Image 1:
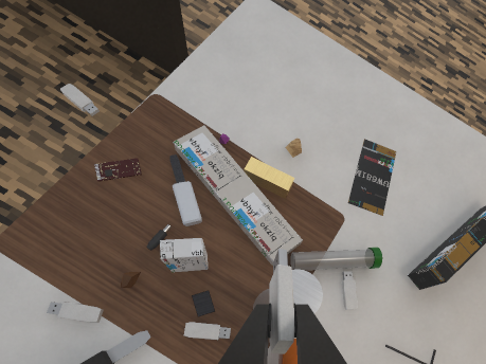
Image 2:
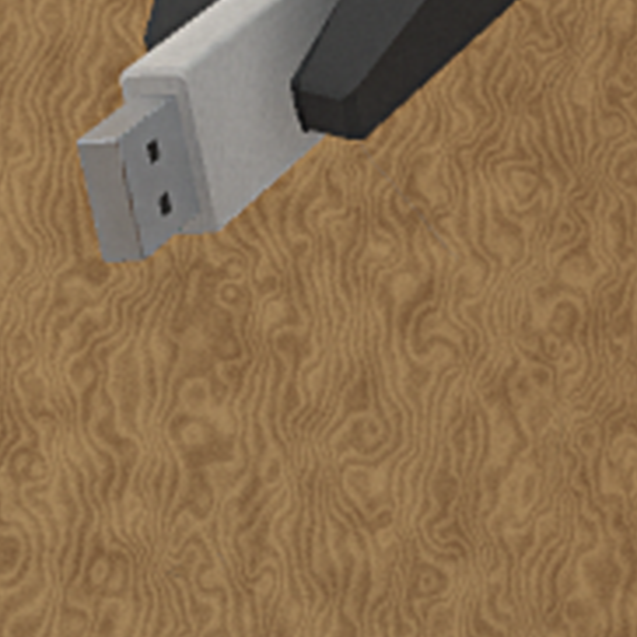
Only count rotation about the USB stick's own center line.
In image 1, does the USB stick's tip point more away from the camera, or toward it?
away
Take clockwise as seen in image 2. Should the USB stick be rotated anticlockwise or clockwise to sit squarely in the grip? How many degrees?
15 degrees clockwise
